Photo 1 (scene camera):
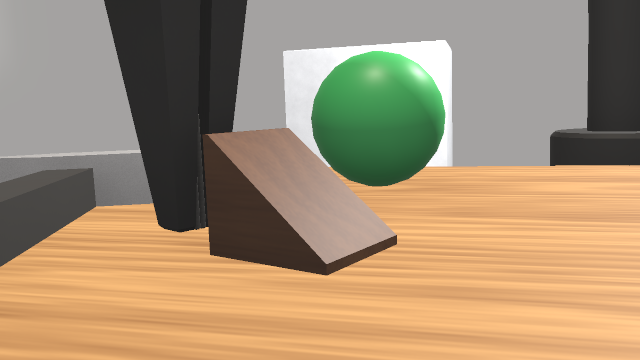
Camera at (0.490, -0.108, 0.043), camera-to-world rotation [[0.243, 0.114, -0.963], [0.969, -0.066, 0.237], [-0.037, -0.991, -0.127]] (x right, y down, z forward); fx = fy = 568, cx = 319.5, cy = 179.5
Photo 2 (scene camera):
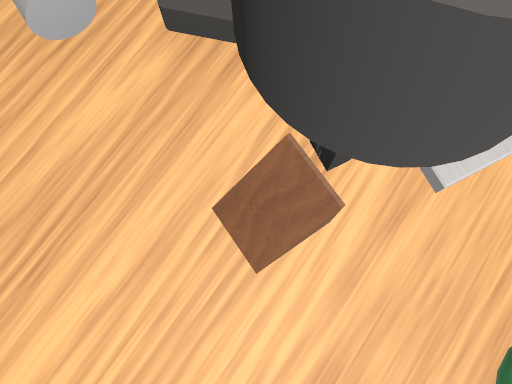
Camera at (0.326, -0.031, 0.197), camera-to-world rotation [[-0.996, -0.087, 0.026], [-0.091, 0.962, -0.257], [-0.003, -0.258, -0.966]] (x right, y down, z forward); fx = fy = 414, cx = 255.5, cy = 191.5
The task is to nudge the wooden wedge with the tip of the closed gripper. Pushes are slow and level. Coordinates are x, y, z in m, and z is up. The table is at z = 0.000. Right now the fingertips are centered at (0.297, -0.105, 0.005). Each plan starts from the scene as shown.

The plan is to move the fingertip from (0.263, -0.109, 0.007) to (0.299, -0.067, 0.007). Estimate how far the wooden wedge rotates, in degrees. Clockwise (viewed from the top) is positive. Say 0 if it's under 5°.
25

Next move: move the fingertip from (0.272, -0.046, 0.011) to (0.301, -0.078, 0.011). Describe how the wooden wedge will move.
It slides, and turns counterclockwise by about 20° (seen from above).

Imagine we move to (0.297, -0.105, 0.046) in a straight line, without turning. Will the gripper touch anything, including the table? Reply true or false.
false

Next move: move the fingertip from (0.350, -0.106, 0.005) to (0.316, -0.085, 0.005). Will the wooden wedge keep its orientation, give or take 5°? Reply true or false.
false

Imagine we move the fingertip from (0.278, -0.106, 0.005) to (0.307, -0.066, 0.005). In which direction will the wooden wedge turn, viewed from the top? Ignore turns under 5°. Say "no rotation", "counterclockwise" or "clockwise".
clockwise

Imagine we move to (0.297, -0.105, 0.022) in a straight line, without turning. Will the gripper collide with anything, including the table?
No.

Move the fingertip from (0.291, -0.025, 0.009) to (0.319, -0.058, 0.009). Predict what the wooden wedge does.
It slides, and turns clockwise by about 10° (seen from above).

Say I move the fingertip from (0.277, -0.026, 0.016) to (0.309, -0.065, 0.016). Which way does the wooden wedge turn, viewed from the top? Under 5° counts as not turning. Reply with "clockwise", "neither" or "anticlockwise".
neither

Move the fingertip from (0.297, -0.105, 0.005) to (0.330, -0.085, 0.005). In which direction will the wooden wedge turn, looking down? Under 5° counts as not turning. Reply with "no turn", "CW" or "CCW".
CCW

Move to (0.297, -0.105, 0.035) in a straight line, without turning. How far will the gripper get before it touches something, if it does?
All the way
